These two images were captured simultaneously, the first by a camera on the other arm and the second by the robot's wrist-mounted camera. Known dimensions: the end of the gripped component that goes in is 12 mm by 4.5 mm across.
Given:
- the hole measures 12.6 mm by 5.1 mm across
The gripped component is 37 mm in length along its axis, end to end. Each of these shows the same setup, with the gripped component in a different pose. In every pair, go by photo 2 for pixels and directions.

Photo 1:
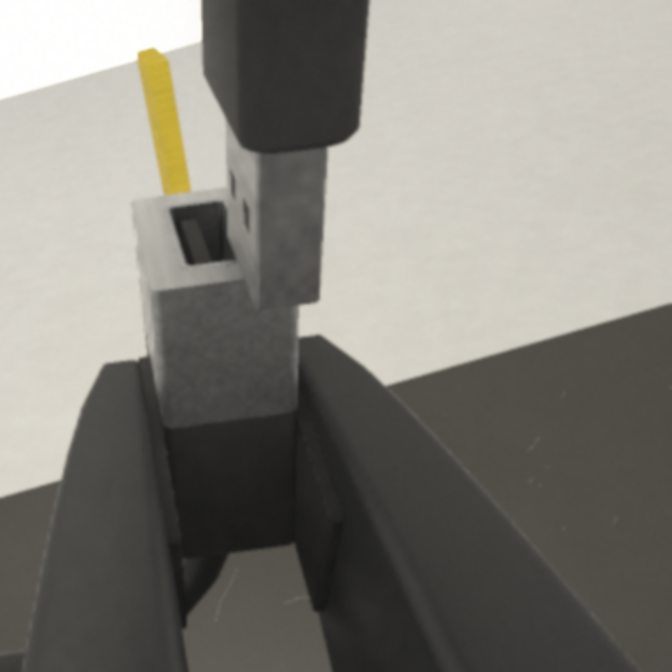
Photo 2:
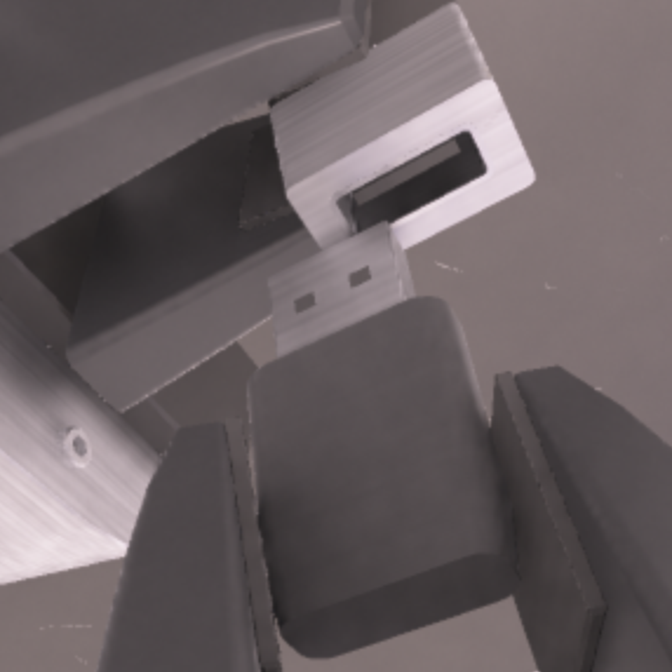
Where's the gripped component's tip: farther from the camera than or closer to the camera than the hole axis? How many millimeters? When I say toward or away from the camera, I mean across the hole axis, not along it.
farther, 5 mm
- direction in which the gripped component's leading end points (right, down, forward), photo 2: [-0.07, -0.78, 0.62]

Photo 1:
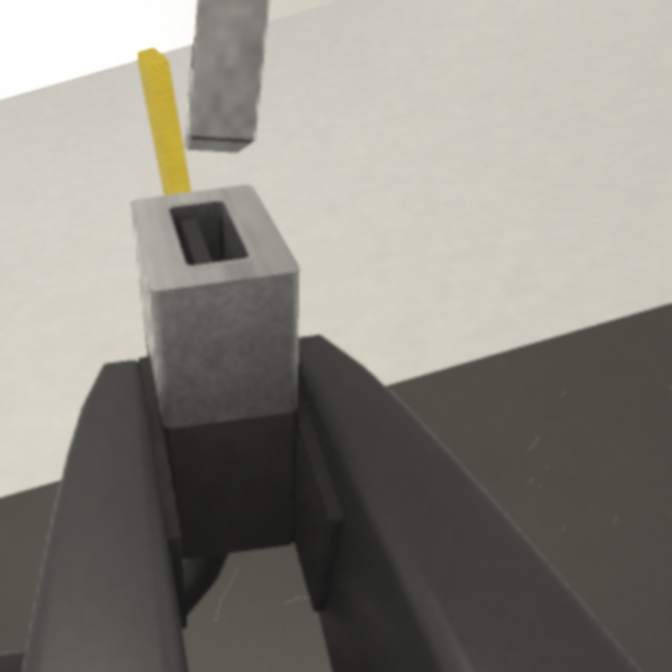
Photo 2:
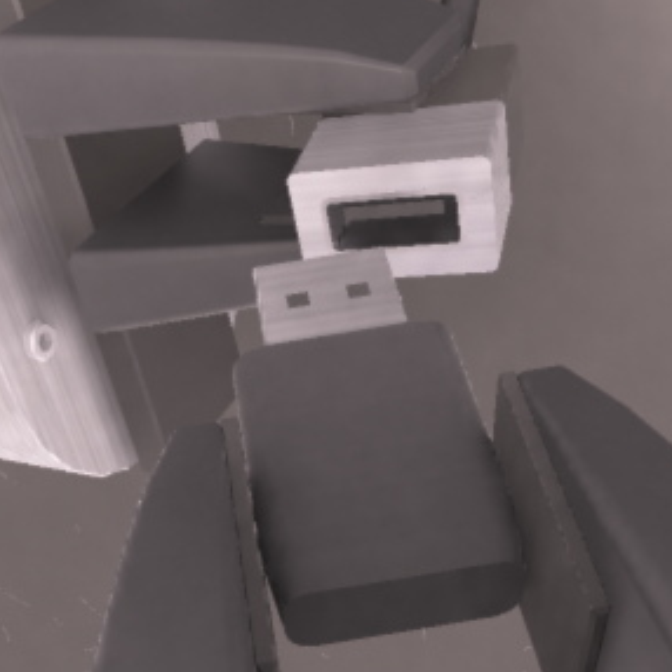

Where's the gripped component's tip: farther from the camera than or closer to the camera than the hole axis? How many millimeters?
farther, 3 mm
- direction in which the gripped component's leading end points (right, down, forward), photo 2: [-0.12, -0.75, 0.65]

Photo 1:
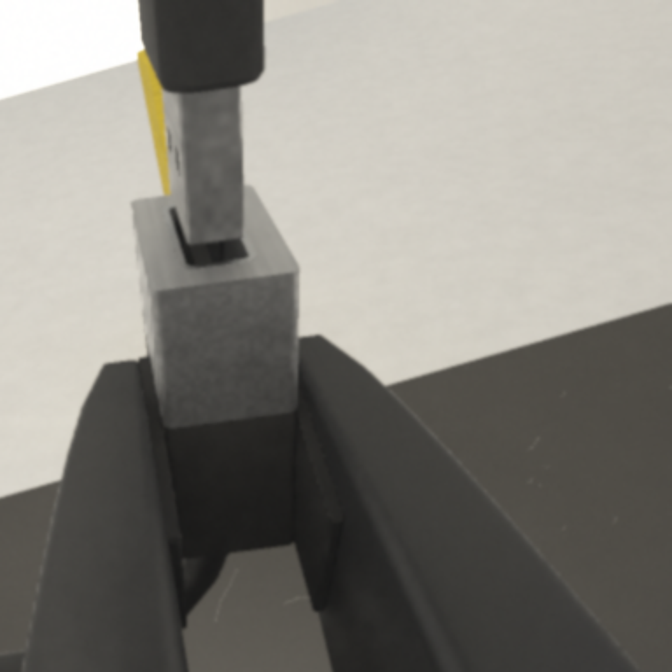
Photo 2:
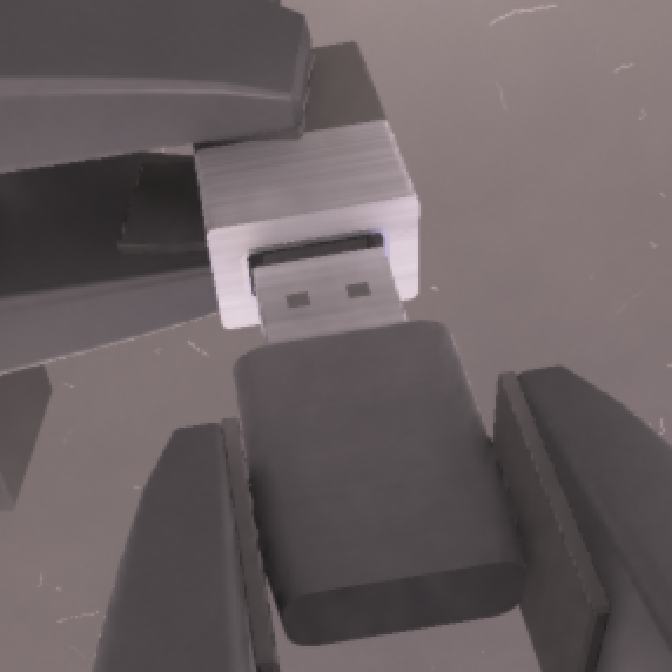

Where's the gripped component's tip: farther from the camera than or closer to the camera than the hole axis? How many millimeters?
0 mm
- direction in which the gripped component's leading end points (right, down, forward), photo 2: [-0.12, -0.75, 0.65]
